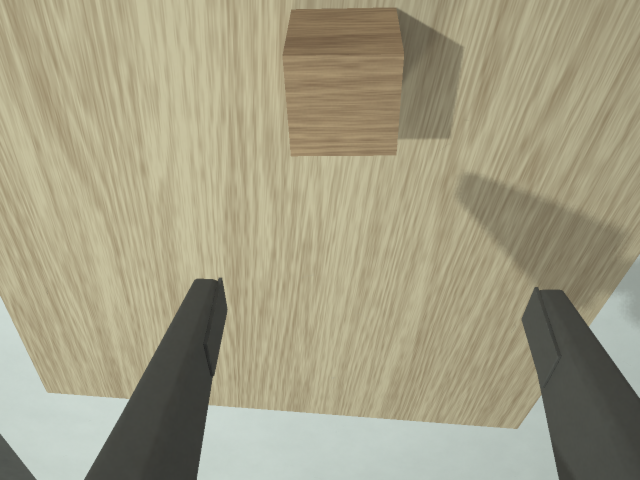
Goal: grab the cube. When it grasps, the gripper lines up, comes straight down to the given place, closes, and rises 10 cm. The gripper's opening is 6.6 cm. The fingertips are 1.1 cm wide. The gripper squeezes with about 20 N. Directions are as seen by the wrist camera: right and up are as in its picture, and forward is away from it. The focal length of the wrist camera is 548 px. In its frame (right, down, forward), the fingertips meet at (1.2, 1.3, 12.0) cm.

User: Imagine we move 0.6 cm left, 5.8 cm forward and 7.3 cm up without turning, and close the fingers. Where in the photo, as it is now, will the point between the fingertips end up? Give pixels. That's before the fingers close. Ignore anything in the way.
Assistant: (337, 55)

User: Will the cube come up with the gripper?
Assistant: Yes

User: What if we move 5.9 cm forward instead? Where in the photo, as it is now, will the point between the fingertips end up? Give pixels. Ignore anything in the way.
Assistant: (357, 279)

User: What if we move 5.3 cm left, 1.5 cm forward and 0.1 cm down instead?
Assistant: (155, 296)

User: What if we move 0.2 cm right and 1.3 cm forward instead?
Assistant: (378, 292)
